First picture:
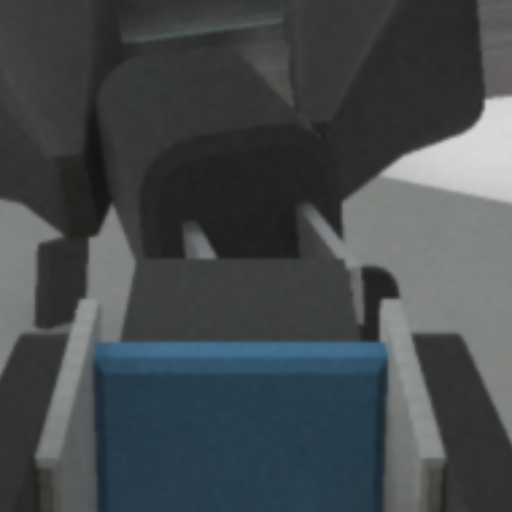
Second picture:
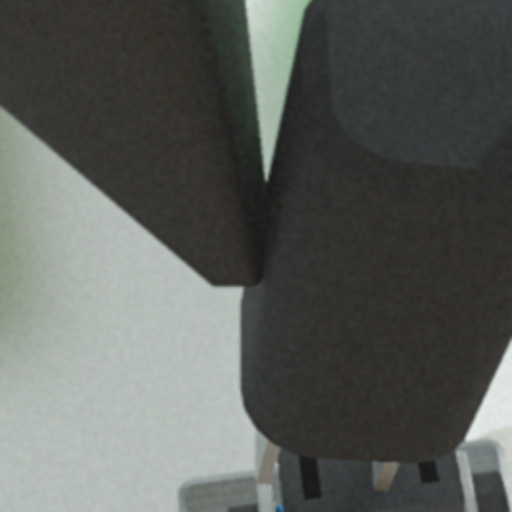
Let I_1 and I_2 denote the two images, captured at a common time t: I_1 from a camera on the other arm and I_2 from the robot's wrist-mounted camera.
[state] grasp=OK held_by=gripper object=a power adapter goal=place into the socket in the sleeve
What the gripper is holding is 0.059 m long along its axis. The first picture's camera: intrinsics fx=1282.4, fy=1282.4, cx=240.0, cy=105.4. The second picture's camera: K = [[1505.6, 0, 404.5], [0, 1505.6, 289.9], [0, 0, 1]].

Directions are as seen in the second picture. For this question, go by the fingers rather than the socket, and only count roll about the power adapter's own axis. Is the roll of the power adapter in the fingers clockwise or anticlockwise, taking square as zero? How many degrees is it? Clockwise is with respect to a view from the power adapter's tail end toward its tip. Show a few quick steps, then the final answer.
Across its tip, its midline runs from [254, 460] to [385, 467]
Square in the fingers, that would run from [254, 456] to [385, 470]
So it's rolled about 3° anticlockwise
Answer: anticlockwise, 3°
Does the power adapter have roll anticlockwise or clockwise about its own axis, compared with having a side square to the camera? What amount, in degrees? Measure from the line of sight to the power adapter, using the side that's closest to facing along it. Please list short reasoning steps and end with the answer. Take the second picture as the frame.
Across its tip, its midline runs from [254, 460] to [385, 467]
Square to the camera, that would run from [257, 442] to [383, 484]
So it's rolled about 18° anticlockwise
Answer: anticlockwise, 18°
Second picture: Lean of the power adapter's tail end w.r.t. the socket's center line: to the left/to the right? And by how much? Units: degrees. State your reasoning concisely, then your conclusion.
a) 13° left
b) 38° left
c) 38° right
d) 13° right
Tip at [320, 463]
50 mm back along its center line: [425, 148]
If it were straight, that would be at [286, 160]
The difference has a component of 139.9 px to the right
At about 12.36 px/mm, that's 139.9 / 12.36 = 11.3 mm
Its tail end leans asin(11.3 / 50) = 13° that way, so its tip points to the left
Answer: d
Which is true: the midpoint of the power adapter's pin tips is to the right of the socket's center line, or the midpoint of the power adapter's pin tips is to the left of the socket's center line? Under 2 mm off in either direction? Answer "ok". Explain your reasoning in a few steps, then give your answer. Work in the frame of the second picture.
Tip at [320, 463], socket at [367, 463]
Gap along the axis ≈ 1.8 mm
Pushed straight in, it lands at [321, 471]
Its miss has a component of 46.6 px to the left
Scale that way ≈ 9.24 px/mm
Offset = 46.6 / 9.24 = 5.0 mm
Answer: left
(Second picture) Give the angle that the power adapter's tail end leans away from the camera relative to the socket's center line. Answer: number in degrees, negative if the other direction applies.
1
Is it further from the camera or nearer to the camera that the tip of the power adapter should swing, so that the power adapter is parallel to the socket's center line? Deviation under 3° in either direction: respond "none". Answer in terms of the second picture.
none
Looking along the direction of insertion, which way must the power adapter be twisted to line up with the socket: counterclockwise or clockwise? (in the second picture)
counterclockwise
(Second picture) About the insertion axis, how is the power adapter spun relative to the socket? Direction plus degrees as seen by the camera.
CW 5°
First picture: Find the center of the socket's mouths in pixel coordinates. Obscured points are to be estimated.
[240, 315]
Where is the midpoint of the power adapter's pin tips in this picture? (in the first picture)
[293, 309]
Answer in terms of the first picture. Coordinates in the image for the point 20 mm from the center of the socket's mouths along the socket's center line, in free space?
[240, 237]
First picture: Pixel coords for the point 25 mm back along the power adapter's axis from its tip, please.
[235, 217]
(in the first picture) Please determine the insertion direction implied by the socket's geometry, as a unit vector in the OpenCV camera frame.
[0.00, 0.27, -0.96]
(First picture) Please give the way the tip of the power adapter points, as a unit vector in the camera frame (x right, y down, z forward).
[0.23, 0.27, -0.94]
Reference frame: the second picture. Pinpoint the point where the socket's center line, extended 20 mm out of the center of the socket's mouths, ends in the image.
[361, 364]
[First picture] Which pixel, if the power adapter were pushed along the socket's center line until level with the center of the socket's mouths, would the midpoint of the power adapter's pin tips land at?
[294, 317]
